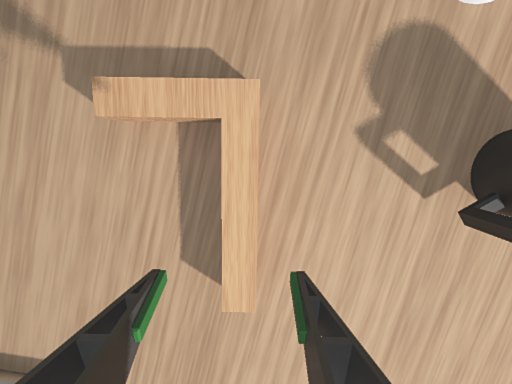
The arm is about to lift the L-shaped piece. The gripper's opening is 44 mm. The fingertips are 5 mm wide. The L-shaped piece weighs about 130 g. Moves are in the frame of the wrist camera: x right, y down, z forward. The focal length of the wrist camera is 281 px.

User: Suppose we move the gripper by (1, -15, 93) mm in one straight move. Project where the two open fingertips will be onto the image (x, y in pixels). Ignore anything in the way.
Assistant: (210, 214) and (274, 214)

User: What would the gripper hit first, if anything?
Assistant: Nothing

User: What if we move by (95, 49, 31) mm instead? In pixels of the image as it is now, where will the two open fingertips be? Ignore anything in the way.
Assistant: (390, 358) and (484, 360)

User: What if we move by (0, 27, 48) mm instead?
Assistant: (196, 298) and (278, 299)
